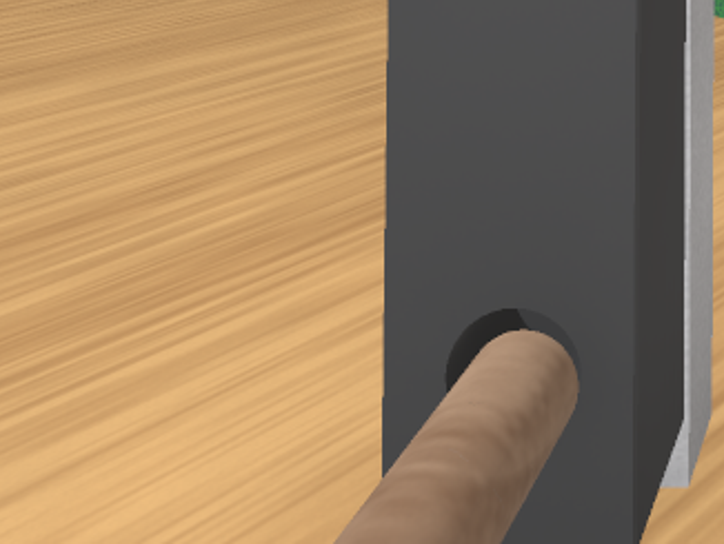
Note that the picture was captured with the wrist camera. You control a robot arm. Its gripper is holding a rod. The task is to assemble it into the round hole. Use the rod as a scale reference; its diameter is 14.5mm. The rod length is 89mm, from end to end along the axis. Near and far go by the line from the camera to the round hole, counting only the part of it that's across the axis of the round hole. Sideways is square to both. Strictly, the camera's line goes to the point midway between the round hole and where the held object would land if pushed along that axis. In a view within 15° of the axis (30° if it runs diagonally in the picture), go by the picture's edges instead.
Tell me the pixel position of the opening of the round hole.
(513,377)
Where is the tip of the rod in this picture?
(528,379)
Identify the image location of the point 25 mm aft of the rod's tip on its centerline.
(430,529)
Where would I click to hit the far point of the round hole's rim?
(476,436)
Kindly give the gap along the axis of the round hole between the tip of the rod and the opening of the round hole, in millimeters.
0 mm
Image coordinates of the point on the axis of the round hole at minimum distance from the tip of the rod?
(512,379)
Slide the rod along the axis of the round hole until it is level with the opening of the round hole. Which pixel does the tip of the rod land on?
(529,377)
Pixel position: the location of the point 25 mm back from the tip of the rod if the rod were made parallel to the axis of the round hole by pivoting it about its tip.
(431,537)
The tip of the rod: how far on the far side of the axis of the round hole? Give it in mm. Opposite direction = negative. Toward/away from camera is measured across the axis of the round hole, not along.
-1
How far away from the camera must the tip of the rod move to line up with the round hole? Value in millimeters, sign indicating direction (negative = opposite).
1
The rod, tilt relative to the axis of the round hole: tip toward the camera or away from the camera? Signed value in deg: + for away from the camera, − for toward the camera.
1.5
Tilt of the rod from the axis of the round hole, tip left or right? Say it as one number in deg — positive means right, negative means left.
1.2
